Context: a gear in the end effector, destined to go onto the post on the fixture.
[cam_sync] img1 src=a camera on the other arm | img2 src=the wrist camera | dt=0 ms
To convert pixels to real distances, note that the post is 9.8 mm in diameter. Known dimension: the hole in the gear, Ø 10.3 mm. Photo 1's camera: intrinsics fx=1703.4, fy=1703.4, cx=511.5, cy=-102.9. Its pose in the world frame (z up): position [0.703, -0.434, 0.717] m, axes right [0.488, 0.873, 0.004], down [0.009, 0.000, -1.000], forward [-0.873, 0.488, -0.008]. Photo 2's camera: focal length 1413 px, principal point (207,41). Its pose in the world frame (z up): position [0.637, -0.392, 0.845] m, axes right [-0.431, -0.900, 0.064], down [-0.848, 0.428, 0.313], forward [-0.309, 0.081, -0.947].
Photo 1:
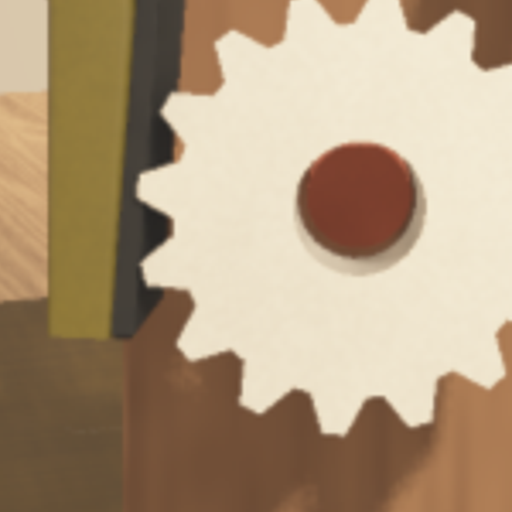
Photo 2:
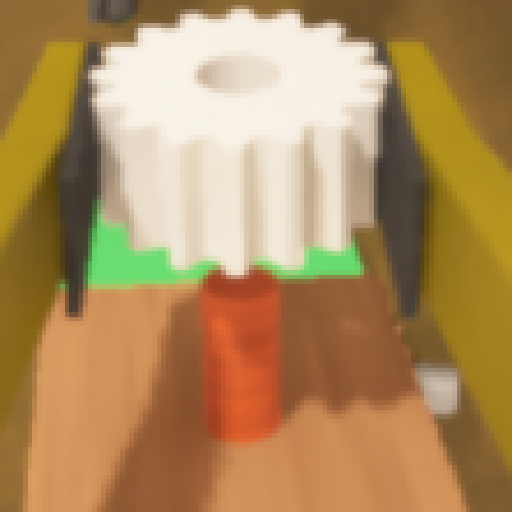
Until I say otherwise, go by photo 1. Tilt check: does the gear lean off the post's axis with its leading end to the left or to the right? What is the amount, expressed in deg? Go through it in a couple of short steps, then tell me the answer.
Leading end at (357,198)
10 mm back along its center line: (358,204)
If it were straight, that would be at (356,220)
The difference has a component of 2.3 px to the right
At about 12.47 px/mm, that's 2.3 / 12.47 = 0.2 mm
Its tail end leans asin(0.2 / 10) = 1° that way, so its leading end points to the left
Answer: Left, 1 degree

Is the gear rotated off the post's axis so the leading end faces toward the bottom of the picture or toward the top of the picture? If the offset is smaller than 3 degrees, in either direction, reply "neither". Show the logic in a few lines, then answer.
Leading end at (357,198)
10 mm back along its center line: (358,204)
If it were straight, that would be at (356,220)
The difference has a component of 16.3 px toward the top of the picture
At about 12.4 px/mm, that's 16.3 / 12.4 = 1.3 mm
Its tail end leans asin(1.3 / 10) = 7° that way, so its leading end points toward the bottom of the picture
Answer: Down

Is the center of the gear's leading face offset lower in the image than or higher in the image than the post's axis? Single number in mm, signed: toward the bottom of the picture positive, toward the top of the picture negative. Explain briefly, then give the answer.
Leading end at (357,198), post at (358,196)
Gap along the axis ≈ 13.1 mm
Pushed straight on, it lands at (357,172)
Its miss has a component of 23.6 px toward the top of the picture
Scale that way ≈ 10.62 px/mm
Offset = 23.6 / 10.62 = 2.2 mm
Answer: -2.2

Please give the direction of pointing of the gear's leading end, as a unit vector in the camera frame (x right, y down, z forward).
[-0.10, 0.12, 0.99]

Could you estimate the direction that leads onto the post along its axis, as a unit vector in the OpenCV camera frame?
[-0.09, -0.01, 1.00]

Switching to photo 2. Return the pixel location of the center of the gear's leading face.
(240,191)

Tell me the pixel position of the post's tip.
(239,281)

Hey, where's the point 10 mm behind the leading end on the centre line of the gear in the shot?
(238,117)

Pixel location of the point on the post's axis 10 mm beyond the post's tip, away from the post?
(238,207)

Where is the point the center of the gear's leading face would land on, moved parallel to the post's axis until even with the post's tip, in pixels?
(242,289)

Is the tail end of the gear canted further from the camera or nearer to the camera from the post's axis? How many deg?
Nearer, 8 degrees

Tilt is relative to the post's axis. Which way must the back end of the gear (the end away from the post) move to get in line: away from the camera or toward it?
Away from the camera
